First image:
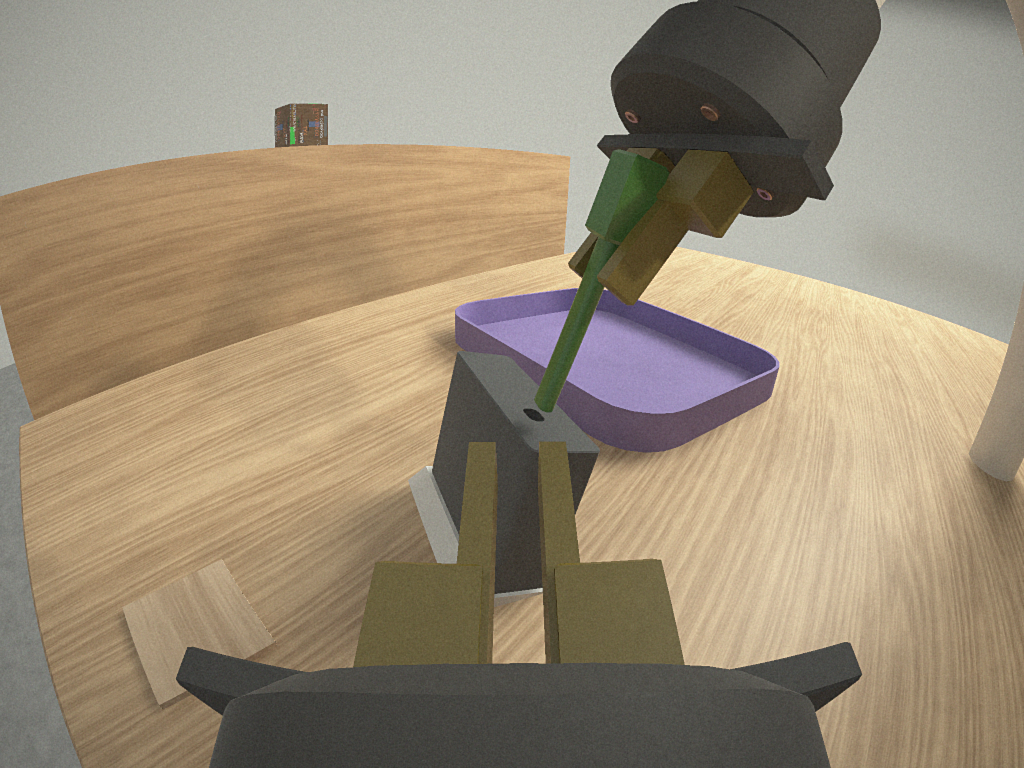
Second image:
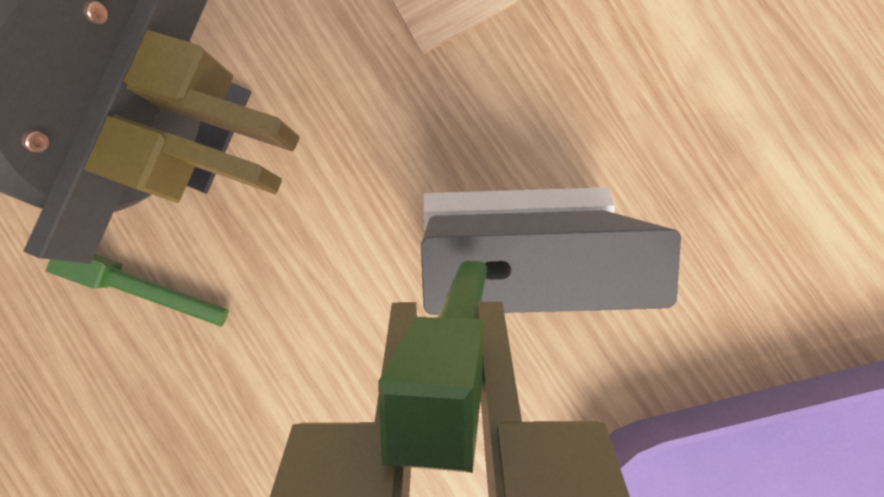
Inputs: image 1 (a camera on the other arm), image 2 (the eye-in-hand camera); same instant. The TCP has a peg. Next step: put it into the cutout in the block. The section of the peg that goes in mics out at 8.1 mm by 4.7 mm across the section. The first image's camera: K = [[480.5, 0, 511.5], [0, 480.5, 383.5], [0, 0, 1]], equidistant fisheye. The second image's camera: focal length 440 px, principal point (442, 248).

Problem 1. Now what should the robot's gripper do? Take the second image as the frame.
Swing the peg's rear end 8° right, pivoting on its leading end. Move the peg 7.6 mm right and 2.1 mm down in the image. Then slide it straight in.
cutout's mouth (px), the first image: (533, 414)
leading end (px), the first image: (543, 404)
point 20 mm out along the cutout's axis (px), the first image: (550, 357)
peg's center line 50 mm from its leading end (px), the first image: (606, 250)
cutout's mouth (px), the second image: (496, 270)
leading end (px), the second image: (472, 268)
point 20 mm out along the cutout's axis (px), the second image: (505, 288)
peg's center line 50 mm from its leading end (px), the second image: (451, 339)
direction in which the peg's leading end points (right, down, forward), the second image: [0.14, -0.21, 0.97]
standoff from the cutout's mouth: 7.2 mm
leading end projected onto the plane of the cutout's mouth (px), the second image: (471, 263)
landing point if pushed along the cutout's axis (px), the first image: (536, 425)
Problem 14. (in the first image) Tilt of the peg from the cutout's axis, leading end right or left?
left
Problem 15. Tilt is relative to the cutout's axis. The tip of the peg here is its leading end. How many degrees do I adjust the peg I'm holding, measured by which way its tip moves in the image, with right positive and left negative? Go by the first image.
5°
